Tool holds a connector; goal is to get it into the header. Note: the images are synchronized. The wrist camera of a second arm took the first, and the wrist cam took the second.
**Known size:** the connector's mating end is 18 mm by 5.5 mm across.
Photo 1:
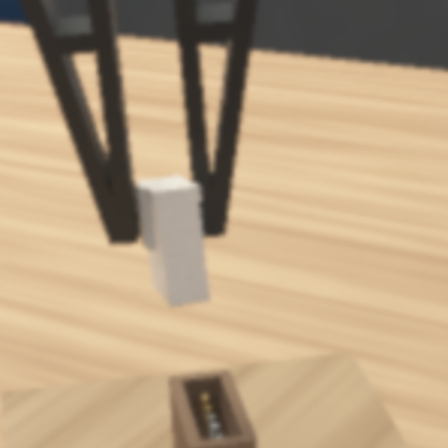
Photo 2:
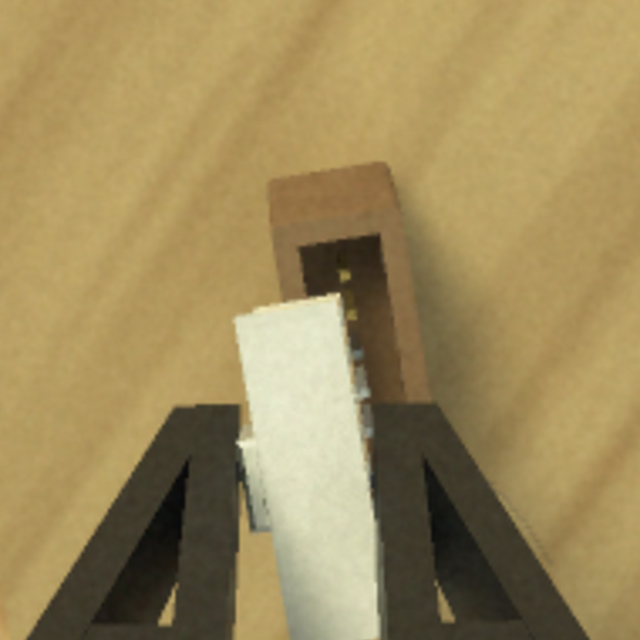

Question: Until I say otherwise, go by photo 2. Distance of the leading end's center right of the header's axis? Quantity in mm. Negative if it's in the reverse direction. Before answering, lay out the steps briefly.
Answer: Leading end at (322, 439), header at (358, 361)
Gap along the axis ≈ 17.0 mm
Pushed straight in, it lands at (311, 348)
Its miss has a component of 45.0 px left
Scale that way ≈ 14.13 px/mm
Offset = 45.0 / 14.13 = 3.2 mm
=> -3.2
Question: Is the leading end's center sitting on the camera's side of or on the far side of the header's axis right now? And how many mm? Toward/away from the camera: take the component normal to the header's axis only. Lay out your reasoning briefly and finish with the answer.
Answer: Photo 2: leading end at (322, 439), header at (358, 361)
Photo 1: leading end at (180, 295), header at (210, 407)
Let g be the gap along the axis, d the offset away from photo 2's camera, and s the offset to the right in photo 2
s ≈ -3.2 mm
In photo 2 it looks 4.4 mm out along the axis: 0.35 g + 0.94 d + 0.02 s = 4.4
In photo 1 it looks 15.5 mm out along the axis: 0.88 g - 0.47 d + 0.06 s = 15.5
Solving: g = 17.0 mm, d = -1.6 mm
=> Camera's side, 1.6 mm
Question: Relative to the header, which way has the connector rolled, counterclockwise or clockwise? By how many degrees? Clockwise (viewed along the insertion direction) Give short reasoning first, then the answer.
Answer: Across its leading end, its midline runs from (279, 446) to (364, 431)
Matched to the header, that would run from (279, 445) to (364, 432)
So it's rolled about 1° counterclockwise
=> Counterclockwise, 1°
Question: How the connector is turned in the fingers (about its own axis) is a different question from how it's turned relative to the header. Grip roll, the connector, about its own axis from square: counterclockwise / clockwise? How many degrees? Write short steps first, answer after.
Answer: Across its leading end, its midline runs from (279, 446) to (364, 431)
Square in the fingers, that would run from (279, 439) to (365, 439)
So it's rolled about 10° counterclockwise
=> Counterclockwise, 10°
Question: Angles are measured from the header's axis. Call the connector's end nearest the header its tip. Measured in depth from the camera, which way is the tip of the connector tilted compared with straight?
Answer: Away from the camera
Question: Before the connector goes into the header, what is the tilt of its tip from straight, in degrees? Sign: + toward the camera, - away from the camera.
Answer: -14°
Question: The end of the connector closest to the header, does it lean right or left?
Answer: It leans right.
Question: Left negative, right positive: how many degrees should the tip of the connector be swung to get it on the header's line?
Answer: -2°
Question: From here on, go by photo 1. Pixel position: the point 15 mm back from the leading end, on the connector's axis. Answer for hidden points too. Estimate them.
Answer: (166, 186)
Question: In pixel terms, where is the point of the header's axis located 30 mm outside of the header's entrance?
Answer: (200, 207)
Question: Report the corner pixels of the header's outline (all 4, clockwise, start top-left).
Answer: (181, 380), (220, 376), (243, 435), (200, 440)
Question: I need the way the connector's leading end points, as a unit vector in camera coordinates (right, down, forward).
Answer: [0.12, 0.98, 0.17]
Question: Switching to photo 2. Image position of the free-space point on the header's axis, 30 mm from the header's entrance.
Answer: (388, 537)
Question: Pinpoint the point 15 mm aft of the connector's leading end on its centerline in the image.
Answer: (314, 475)
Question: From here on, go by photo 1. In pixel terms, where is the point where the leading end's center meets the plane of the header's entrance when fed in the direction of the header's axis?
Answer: (187, 404)
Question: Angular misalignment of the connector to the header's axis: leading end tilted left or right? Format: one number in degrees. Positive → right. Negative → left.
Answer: +4
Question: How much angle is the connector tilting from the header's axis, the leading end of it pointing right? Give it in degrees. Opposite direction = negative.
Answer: +4
